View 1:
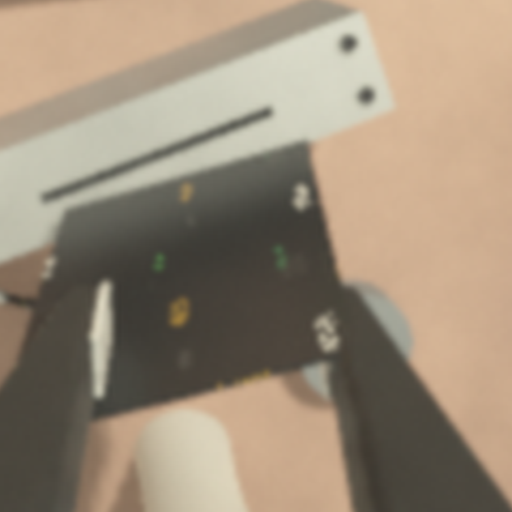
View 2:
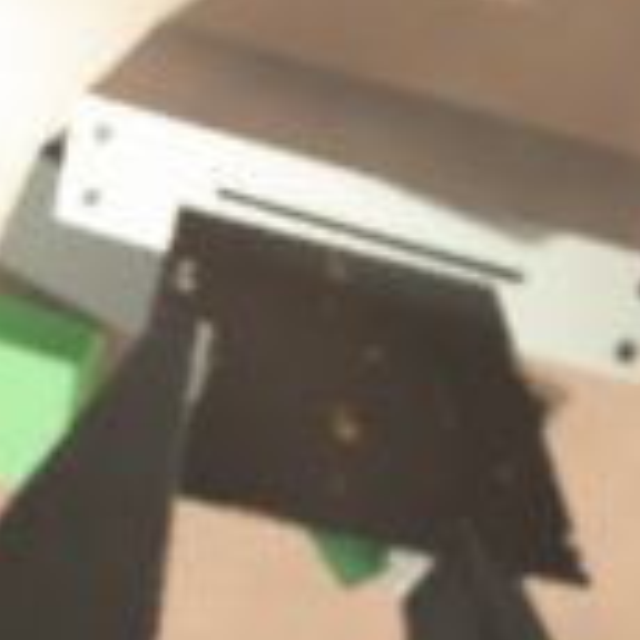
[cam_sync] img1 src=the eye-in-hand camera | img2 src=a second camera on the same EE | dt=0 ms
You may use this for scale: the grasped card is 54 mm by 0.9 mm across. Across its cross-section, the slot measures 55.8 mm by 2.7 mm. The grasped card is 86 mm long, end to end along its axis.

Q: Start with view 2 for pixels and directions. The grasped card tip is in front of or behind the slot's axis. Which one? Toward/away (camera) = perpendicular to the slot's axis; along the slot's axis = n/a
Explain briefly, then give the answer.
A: View 2: tip at (337, 245), slot at (368, 235)
View 1: tip at (184, 176), slot at (156, 155)
Let g be the gap along the axis, d the offset away from view 2's camera, and s the offset to the right in view 2
s ≈ -4.3 mm
In view 2 it looks 3.1 mm out along the axis: 0.42 g + 0.91 d + 0.02 s = 3.1
In view 1 it looks 5.9 mm out along the axis: 0.23 g - 0.97 d = 5.9
Solving: g = 13.7 mm, d = -2.8 mm
Final answer: In front
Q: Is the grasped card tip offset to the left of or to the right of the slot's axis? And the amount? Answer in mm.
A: Left, 4.3 mm
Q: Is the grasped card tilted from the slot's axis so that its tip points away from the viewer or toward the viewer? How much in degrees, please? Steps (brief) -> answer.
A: Tip at (337, 245)
50 mm back along its center line: (347, 387)
If it were straight, that would be at (279, 400)
The difference has a component of 31.8 px toward the viewer
At about 6.52 px/mm, that's 31.8 / 6.52 = 4.9 mm
Its rear end leans asin(4.9 / 50) = 6° that way, so its tip points away from the viewer
Final answer: Away, 6 degrees
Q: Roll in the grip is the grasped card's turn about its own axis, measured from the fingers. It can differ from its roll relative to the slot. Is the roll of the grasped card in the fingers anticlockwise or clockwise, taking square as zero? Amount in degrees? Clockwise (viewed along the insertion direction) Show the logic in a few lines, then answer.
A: Across its tip, its midline runs from (184, 204) to (487, 284)
Square in the fingers, that would run from (204, 162) to (465, 323)
So it's rolled about 17° anticlockwise
Final answer: Anticlockwise, 17 degrees
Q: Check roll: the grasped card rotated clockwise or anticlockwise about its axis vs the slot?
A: Clockwise
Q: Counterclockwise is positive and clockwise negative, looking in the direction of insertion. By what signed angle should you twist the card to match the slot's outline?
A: +2°
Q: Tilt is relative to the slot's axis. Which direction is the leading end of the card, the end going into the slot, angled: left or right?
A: left
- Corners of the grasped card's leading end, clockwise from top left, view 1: (70, 206), (300, 139), (301, 143), (72, 210)
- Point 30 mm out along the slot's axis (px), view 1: (167, 188)
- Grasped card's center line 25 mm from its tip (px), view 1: (181, 224)
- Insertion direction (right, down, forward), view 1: [-0.12, -0.11, 0.99]
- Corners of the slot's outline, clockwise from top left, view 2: (215, 183), (527, 272), (522, 286), (212, 197)
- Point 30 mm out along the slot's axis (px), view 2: (343, 314)
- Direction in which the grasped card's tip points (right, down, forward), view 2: [0.00, -0.25, 0.97]
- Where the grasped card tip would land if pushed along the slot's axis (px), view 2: (350, 213)
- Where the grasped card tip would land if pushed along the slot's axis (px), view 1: (179, 161)
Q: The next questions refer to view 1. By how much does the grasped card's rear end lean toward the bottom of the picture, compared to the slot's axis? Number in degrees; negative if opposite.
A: 8
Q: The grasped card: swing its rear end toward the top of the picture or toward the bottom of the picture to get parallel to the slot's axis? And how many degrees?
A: Up, 8 degrees
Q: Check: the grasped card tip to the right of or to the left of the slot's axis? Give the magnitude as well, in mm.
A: Right, 5.0 mm
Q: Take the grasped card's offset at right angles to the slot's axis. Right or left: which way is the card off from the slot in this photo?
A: It's off to the right.
